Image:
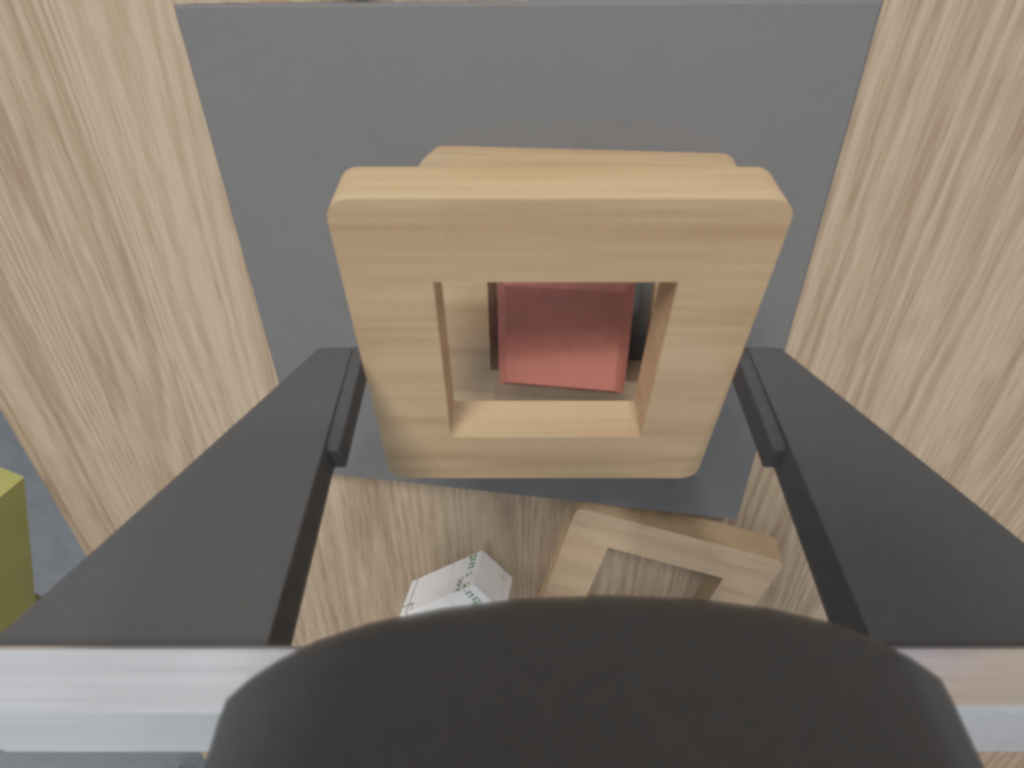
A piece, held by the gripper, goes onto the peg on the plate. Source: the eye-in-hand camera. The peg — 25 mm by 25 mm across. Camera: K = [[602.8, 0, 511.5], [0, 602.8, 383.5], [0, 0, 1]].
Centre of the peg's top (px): [561, 340]
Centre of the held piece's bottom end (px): [547, 332]
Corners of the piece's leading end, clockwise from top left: [336, 165], [777, 165], [686, 442], [397, 442]
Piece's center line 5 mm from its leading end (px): [549, 353]
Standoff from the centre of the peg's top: 10.3 mm
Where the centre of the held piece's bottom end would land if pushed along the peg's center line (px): [554, 304]
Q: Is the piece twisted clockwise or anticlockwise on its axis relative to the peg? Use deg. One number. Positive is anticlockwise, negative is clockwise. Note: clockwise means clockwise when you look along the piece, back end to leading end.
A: -2
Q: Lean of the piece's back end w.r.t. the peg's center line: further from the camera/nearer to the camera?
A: Further
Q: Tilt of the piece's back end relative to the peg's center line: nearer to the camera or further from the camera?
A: Further
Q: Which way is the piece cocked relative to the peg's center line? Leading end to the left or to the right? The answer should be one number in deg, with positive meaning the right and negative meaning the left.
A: -11
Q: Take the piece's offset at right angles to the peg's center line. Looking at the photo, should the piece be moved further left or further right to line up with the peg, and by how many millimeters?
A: Further right, 2.7 mm
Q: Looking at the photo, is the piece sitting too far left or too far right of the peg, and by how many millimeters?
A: Too far left, 2.7 mm
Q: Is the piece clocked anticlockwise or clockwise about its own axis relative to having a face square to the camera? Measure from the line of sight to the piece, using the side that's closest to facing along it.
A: Clockwise
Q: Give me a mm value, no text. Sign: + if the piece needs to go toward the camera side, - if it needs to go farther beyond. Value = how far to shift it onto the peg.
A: -6.8
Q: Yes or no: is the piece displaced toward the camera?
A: Yes
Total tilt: 15 deg
